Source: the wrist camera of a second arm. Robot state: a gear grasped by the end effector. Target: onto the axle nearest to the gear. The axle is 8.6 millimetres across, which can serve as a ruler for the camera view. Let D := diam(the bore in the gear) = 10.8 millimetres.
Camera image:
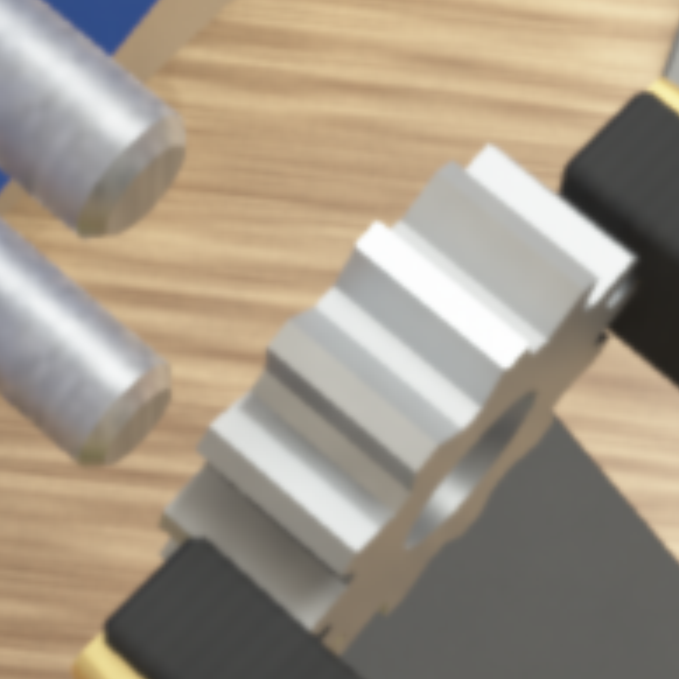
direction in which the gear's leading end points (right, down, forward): [-0.74, -0.60, 0.31]
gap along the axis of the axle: 14 mm
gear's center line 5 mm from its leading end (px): [403, 413]
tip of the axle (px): [146, 190]
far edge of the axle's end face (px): [159, 201]
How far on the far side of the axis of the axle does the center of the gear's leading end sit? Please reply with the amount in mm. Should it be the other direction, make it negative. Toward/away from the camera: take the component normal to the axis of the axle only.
1
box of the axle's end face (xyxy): [107, 144, 185, 235]
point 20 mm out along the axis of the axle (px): [425, 426]
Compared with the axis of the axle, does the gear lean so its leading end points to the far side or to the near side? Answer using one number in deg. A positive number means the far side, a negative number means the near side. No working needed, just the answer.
-1.6
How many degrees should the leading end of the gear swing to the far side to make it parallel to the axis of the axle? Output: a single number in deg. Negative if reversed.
1.6
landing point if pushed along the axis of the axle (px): [146, 196]
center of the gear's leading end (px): [332, 353]
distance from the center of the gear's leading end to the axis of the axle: 1 mm
